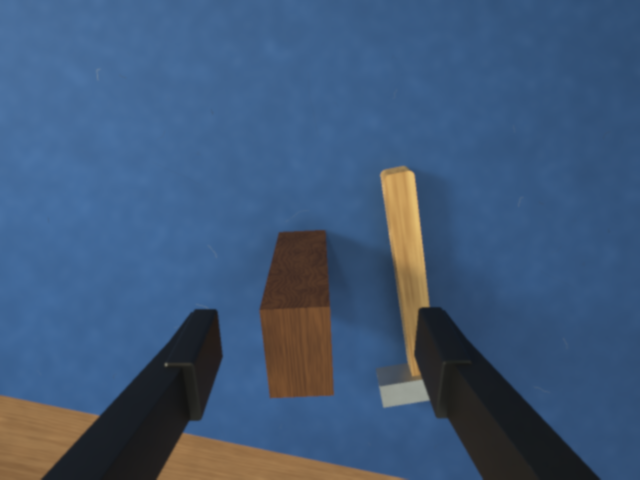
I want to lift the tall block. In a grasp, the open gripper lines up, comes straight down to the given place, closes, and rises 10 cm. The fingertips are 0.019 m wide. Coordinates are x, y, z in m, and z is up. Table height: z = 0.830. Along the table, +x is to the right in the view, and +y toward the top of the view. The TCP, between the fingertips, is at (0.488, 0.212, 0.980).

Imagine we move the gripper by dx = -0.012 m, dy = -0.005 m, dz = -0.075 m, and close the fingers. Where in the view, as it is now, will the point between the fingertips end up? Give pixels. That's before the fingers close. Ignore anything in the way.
(295, 261)

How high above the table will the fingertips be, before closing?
0.075 m

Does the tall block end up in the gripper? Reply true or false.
false

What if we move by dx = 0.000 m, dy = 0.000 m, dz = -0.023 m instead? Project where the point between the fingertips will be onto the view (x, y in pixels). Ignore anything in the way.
(318, 301)

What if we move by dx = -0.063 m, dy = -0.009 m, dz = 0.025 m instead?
(121, 402)

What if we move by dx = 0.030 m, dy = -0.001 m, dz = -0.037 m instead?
(384, 287)

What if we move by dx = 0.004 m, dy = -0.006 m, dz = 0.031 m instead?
(332, 409)
